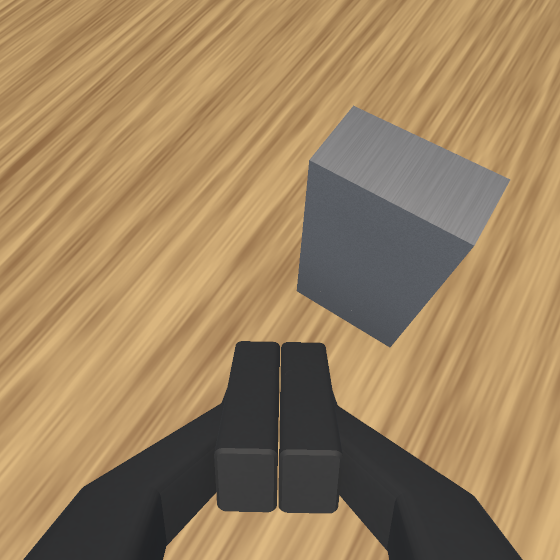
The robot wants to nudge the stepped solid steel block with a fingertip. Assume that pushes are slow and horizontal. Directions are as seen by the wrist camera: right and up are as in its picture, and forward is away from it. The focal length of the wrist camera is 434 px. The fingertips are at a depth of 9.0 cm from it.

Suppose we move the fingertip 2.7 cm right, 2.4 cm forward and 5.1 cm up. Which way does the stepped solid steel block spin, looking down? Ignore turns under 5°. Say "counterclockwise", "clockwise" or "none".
clockwise

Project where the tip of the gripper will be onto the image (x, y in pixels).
[381, 153]

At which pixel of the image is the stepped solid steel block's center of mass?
[386, 238]
